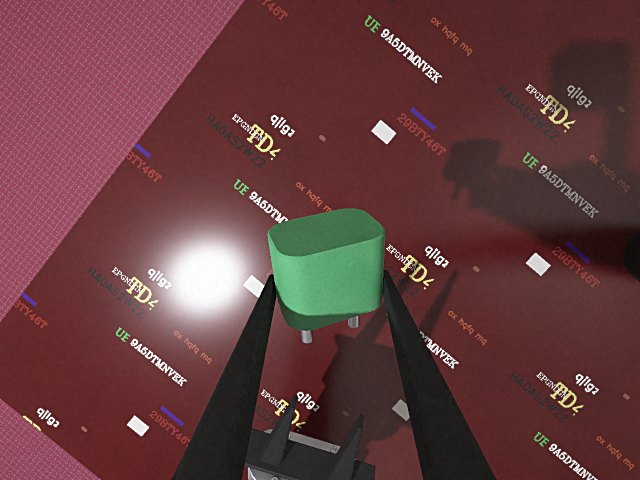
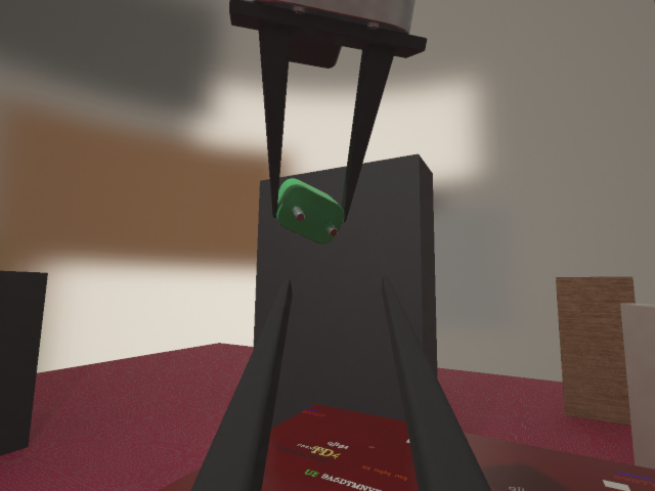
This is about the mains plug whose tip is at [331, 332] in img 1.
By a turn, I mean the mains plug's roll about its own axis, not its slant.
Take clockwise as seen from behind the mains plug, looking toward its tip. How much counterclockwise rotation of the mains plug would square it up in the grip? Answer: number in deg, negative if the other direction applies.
-21
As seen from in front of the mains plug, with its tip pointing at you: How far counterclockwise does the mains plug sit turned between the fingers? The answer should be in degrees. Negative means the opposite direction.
-21
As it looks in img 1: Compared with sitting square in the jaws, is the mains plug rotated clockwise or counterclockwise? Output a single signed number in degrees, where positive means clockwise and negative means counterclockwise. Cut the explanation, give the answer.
-21
